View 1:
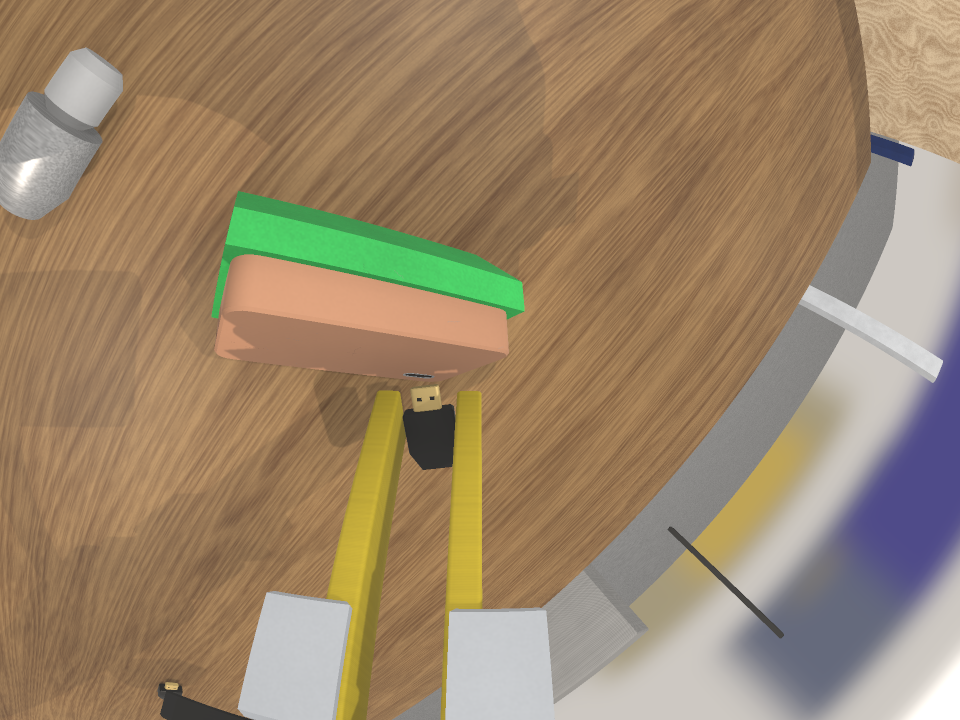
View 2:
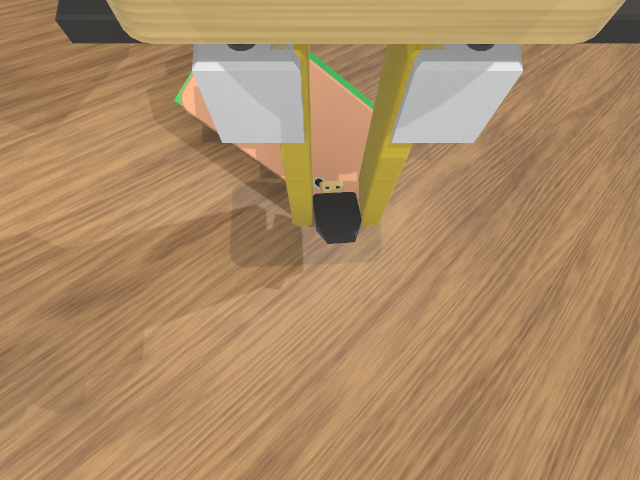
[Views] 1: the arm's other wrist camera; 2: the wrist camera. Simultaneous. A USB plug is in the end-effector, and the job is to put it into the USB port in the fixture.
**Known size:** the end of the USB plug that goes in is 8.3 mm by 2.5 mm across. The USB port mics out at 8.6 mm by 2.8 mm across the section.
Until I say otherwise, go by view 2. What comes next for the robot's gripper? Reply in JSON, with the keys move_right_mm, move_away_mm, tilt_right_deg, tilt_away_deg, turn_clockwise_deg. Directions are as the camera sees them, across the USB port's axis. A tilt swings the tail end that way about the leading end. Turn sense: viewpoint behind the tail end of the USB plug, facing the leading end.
{"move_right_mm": -2.3, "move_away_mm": 2.0, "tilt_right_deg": 2, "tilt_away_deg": -29, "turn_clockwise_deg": 37}
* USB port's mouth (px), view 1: (418, 375)
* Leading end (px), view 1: (424, 386)
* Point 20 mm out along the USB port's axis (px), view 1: (420, 445)
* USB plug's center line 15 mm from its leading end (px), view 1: (432, 435)
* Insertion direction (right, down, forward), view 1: [-0.05, -0.97, 0.26]
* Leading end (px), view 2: (331, 183)
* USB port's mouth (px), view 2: (325, 186)
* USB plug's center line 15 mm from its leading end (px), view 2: (337, 215)
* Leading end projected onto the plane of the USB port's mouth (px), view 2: (330, 180)
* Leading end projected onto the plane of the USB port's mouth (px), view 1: (424, 373)
